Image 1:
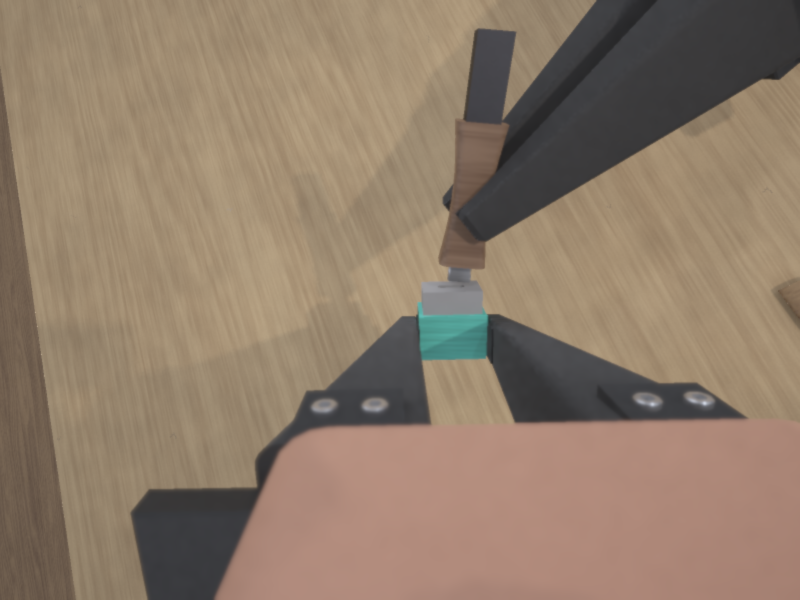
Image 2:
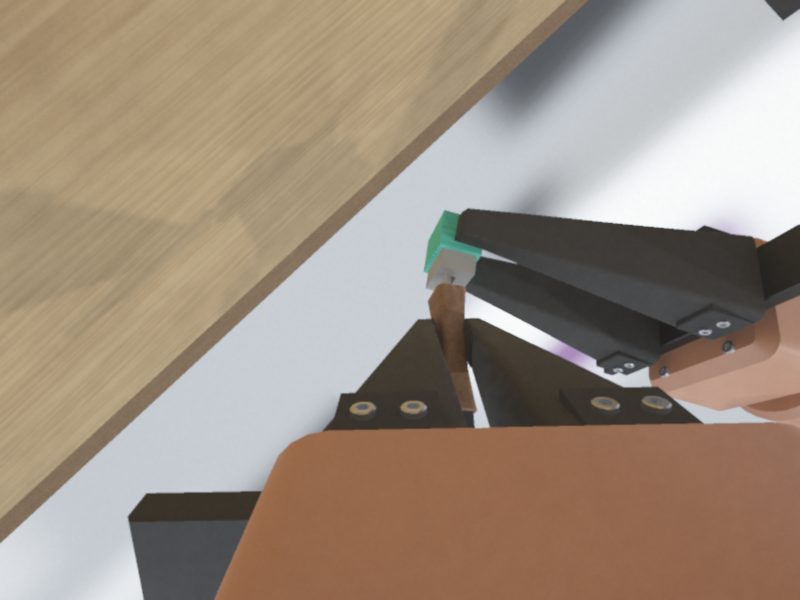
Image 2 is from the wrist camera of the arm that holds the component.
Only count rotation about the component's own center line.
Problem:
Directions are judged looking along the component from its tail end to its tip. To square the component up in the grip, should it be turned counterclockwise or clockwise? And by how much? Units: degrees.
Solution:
Counterclockwise, 15 deg

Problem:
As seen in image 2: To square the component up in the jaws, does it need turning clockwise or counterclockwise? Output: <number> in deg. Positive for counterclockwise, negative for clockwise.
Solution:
15

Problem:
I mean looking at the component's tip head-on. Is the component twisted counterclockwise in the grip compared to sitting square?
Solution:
Yes
